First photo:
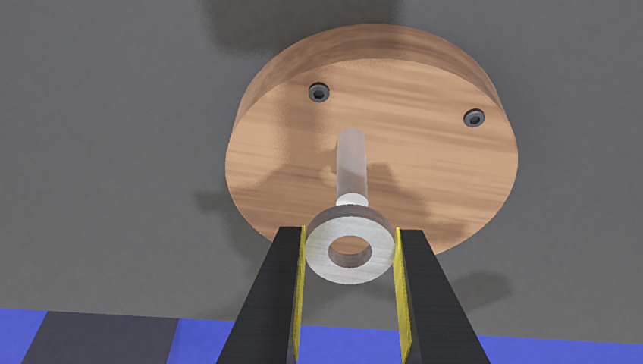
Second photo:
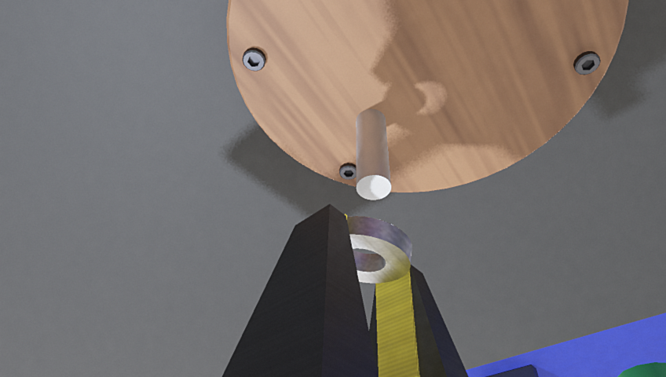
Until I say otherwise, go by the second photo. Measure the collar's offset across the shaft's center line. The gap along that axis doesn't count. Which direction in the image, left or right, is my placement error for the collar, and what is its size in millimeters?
Left, 3 mm
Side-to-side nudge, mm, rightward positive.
3 mm
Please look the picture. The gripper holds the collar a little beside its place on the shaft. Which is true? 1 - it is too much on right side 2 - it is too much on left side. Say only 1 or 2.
2
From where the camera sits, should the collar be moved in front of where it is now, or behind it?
in front
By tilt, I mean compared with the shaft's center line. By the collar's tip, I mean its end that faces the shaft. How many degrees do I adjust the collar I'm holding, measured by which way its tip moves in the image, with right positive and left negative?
-9°
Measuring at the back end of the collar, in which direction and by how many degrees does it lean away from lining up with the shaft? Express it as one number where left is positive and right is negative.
+9°
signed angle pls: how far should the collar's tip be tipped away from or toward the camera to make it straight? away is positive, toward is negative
+7°
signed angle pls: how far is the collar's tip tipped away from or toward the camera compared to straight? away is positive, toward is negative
-7°
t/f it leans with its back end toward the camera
false
